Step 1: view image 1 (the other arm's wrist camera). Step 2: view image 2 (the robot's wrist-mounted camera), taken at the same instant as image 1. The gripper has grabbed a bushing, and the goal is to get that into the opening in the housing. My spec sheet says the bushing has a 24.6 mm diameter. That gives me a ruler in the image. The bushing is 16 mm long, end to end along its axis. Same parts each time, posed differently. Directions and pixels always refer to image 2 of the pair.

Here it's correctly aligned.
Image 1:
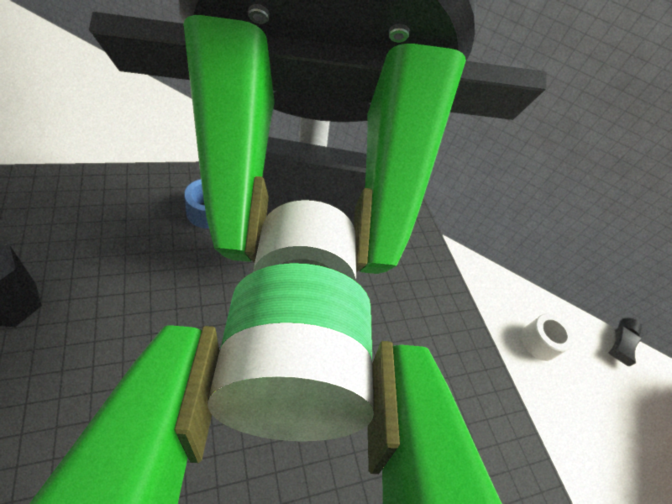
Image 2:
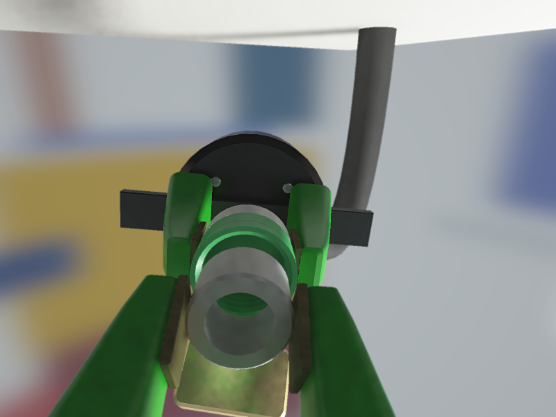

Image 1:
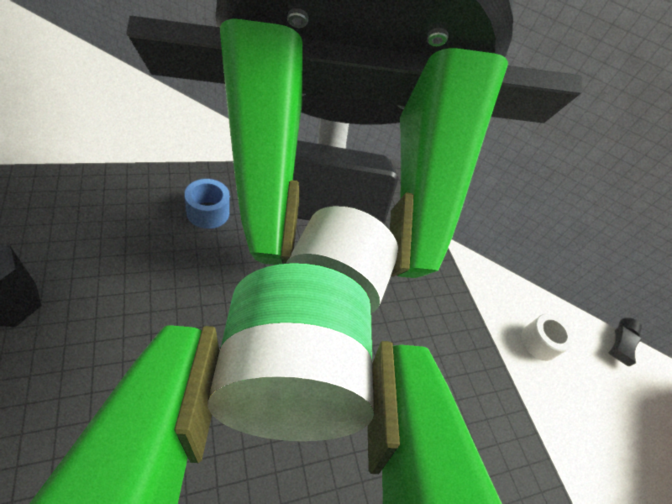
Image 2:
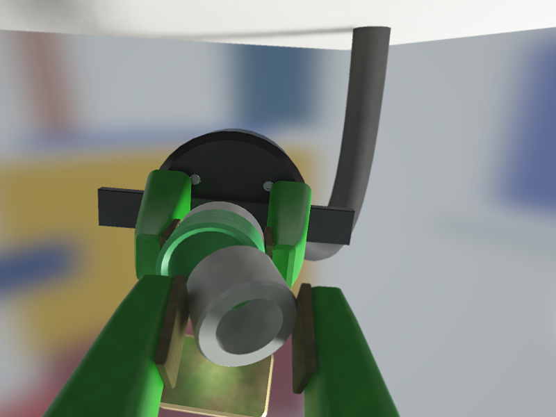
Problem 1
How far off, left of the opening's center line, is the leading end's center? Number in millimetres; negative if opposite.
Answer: -6.4
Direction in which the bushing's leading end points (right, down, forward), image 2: [-0.36, -0.41, 0.84]

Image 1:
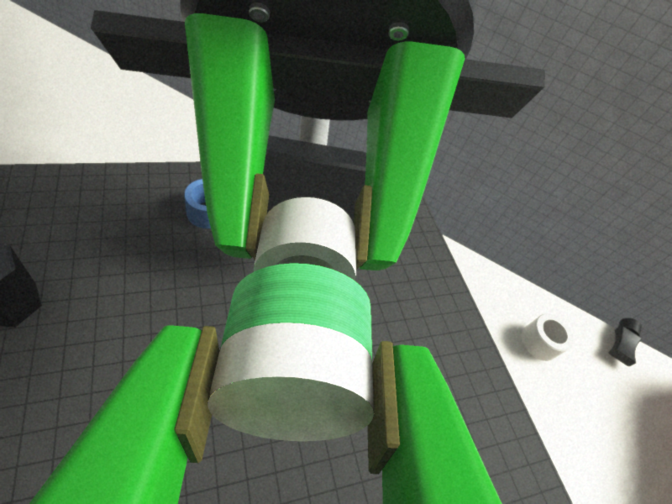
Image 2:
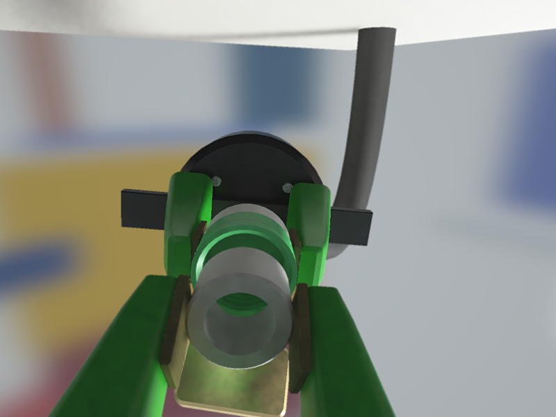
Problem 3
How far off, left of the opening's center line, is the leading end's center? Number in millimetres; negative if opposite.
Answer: 0.0
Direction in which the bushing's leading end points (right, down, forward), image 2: [-0.05, -0.26, 0.96]

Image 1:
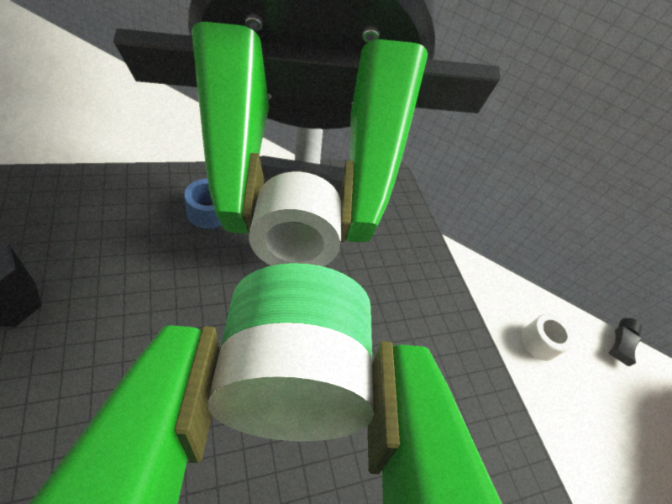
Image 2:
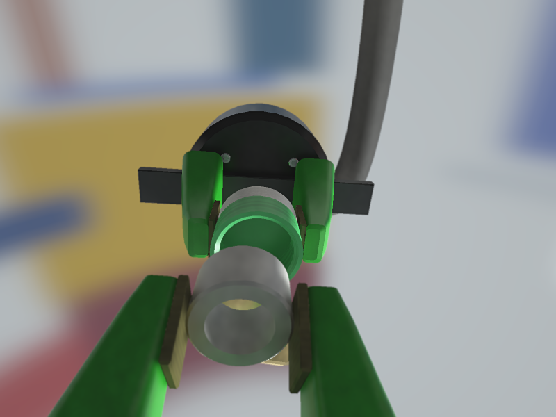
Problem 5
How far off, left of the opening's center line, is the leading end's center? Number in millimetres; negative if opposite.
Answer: 3.5
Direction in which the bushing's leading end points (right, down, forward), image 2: [-0.04, -0.39, 0.92]

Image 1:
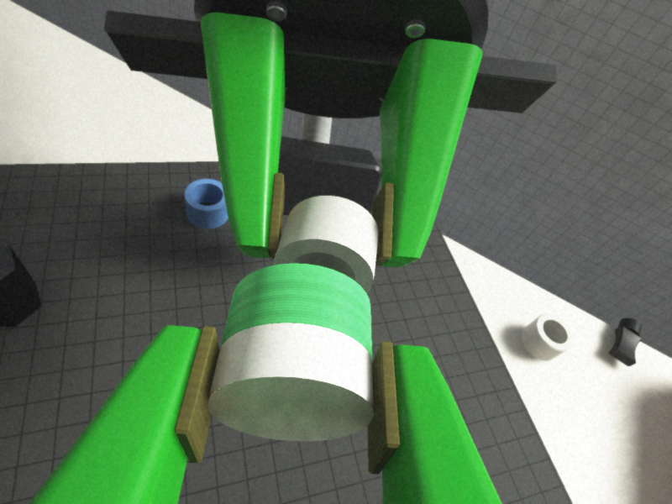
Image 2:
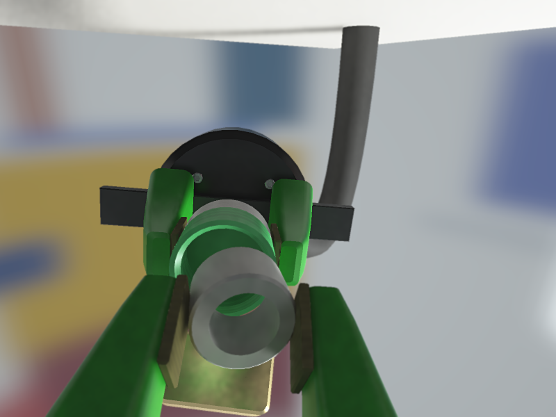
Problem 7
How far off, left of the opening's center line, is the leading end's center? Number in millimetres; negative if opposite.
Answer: -4.2
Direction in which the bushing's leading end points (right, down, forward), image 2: [-0.21, -0.27, 0.94]
